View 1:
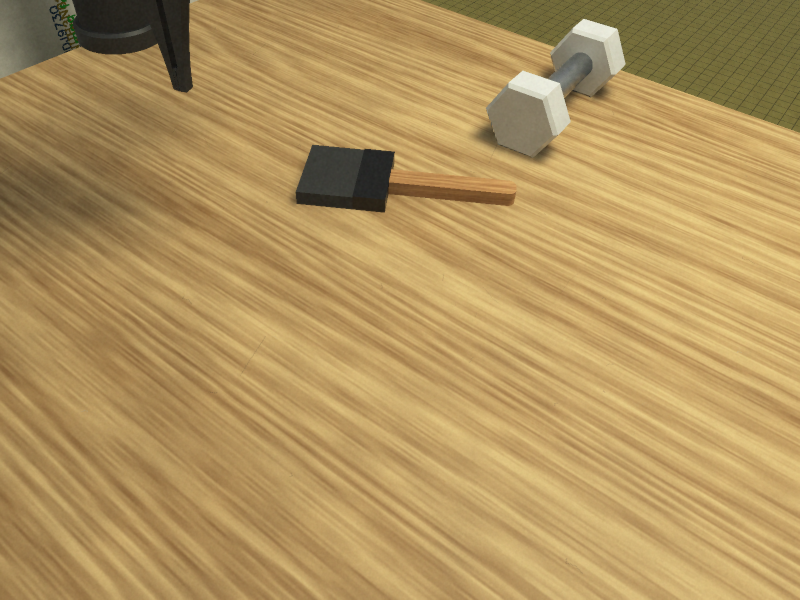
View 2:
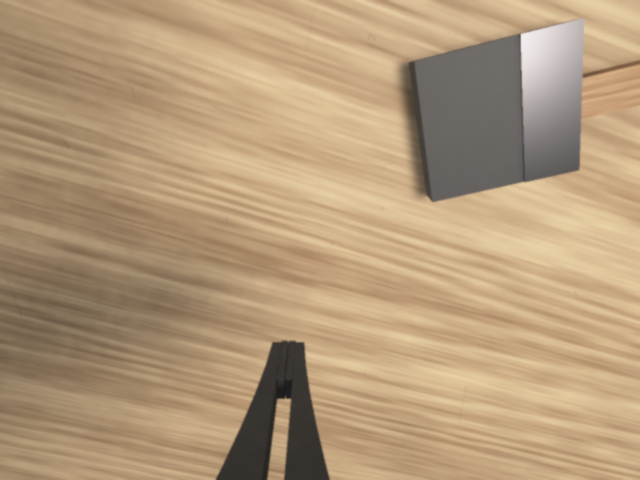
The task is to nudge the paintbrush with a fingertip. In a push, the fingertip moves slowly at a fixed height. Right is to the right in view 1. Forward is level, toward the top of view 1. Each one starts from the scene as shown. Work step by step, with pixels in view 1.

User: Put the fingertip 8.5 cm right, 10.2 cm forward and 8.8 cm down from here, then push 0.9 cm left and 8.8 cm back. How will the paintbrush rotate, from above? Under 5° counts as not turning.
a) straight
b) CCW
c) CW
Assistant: Center of mass: (381, 180)
Path: (324, 125) to (303, 184)
Looking along the push, its line passes 6.1 cm right of the center of mass.
Pushing on the right turns it counterclockwise.
Answer: b

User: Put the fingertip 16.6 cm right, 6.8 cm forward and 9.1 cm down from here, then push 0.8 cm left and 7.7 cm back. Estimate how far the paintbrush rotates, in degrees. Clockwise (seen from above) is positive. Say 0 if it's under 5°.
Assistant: Center of mass: (381, 180)
Path: (414, 152) to (405, 208)
Looking along the push, its line passes 2.3 cm left of the center of mass.
Pushing on the left turns it clockwise.
Answer: 33

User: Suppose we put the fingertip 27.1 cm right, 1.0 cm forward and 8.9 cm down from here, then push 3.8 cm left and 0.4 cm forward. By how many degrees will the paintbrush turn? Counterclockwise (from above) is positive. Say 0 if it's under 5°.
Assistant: Center of mass: (381, 180)
Path: (544, 196) to (497, 191)
The line of the push goes through the center of mass.
That leaves almost no lever to turn it.
Answer: 0

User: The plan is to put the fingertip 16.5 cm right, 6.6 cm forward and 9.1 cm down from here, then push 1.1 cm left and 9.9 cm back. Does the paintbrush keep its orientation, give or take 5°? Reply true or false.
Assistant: Center of mass: (381, 180)
Path: (414, 154) to (402, 228)
Looking along the push, its line passes 2.3 cm left of the center of mass.
Pushing on the left turns it clockwise.
Answer: false

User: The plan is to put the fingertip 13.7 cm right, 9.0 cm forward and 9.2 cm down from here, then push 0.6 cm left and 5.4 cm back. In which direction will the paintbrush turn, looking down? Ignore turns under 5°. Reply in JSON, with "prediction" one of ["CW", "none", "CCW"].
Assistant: Center of mass: (381, 180)
Path: (381, 138) to (373, 174)
Looking along the push, its line passes 0.8 cm right of the center of mass.
Pushing on the right turns it counterclockwise.
Answer: {"prediction": "CCW"}
